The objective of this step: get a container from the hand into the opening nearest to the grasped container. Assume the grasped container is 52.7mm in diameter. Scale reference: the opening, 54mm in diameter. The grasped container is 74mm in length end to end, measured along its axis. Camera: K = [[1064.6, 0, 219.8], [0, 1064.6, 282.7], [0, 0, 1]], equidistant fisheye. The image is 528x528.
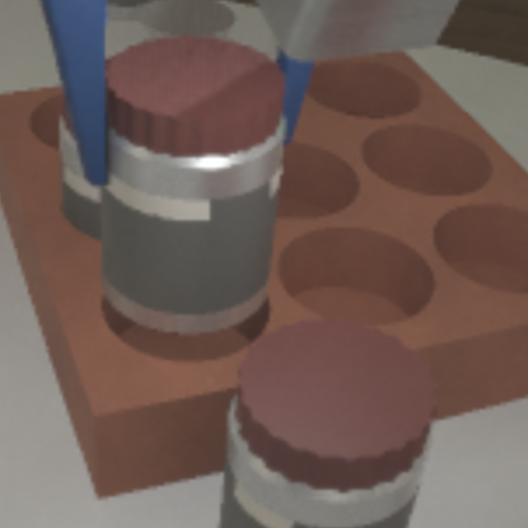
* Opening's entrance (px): (186, 304)
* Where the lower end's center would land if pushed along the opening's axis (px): (184, 301)
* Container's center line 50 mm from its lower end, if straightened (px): (191, 147)
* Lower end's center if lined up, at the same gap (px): (187, 285)
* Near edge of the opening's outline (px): (183, 361)
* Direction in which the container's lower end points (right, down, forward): [-0.06, 0.78, 0.62]
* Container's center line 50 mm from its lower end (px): (191, 147)
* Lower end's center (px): (185, 283)
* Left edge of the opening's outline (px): (102, 300)
